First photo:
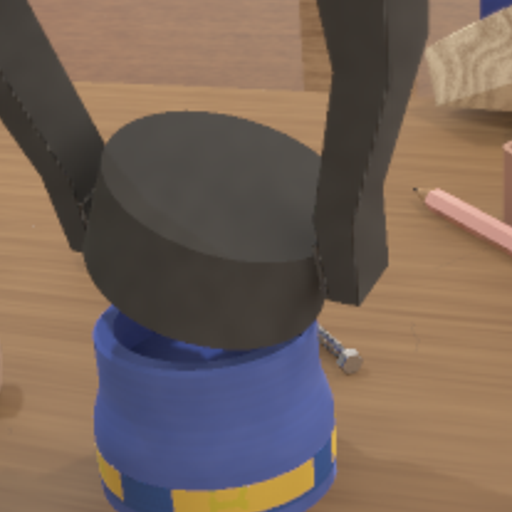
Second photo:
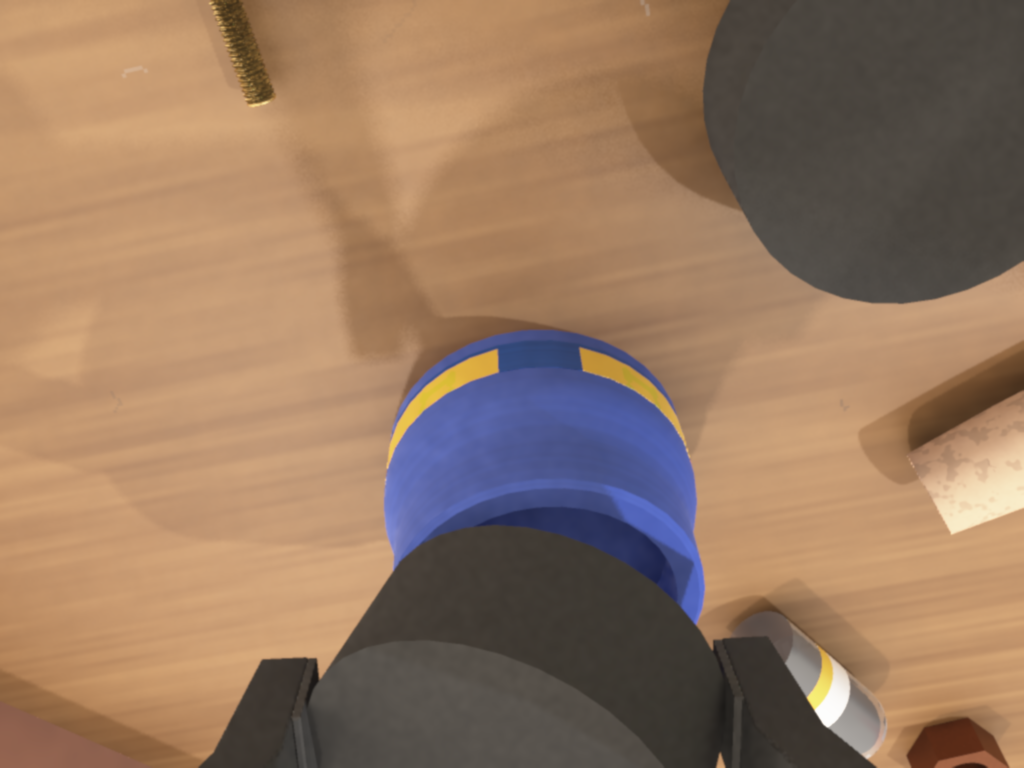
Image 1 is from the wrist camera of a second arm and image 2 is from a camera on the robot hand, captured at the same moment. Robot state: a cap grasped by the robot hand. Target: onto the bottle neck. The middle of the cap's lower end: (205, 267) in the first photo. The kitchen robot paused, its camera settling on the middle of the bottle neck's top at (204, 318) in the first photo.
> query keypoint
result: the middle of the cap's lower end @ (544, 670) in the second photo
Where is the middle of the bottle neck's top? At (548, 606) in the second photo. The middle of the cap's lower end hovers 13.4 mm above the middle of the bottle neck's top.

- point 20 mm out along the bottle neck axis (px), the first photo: (196, 241)
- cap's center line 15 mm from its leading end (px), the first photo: (219, 215)
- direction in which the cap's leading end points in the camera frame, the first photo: [-0.26, 0.79, 0.55]
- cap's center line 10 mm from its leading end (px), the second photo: (524, 718)
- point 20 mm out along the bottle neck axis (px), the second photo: (556, 701)
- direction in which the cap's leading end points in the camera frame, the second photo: [0.34, -0.50, 0.80]
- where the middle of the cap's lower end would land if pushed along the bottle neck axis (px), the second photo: (540, 609)
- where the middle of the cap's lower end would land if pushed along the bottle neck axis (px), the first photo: (210, 318)
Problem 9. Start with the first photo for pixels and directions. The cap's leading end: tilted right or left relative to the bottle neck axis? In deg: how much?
16° left
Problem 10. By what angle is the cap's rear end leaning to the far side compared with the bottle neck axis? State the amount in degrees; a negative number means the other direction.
-14
